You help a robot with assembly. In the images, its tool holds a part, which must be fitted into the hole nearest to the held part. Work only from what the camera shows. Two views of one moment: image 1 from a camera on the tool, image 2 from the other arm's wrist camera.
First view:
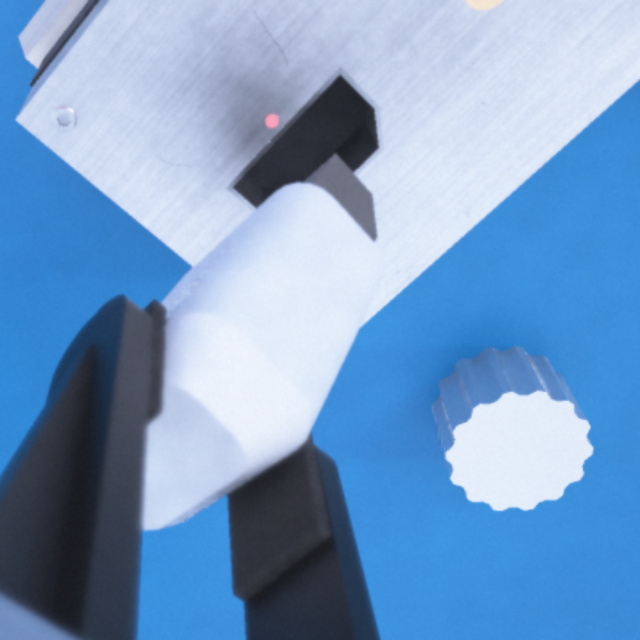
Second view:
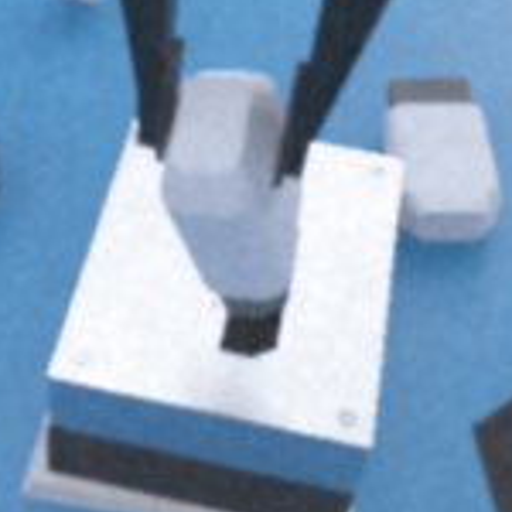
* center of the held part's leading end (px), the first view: (306, 237)
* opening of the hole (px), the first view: (313, 159)
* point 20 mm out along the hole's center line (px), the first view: (328, 205)
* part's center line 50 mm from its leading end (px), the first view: (174, 435)
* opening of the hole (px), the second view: (255, 313)
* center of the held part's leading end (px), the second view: (265, 264)
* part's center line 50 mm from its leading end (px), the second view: (216, 137)
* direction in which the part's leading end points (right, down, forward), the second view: [0.23, 0.49, 0.84]
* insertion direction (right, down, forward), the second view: [-0.07, 0.68, 0.73]
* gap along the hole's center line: 23.1 mm
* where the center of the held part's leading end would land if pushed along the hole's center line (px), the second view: (251, 330)
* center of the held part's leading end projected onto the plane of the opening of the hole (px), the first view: (291, 181)
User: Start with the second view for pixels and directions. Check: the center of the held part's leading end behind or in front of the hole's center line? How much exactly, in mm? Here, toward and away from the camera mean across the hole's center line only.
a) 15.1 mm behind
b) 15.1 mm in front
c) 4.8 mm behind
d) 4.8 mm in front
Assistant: d
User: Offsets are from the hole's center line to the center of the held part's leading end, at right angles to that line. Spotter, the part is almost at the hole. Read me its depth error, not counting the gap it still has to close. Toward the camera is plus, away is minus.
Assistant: +4.8 mm
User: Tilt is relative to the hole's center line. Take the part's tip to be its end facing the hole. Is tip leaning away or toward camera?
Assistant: away
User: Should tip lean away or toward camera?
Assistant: toward
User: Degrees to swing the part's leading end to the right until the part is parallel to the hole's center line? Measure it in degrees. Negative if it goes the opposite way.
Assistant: -14
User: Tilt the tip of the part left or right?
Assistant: Left
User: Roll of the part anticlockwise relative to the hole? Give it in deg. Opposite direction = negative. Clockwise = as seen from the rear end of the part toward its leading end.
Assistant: 0
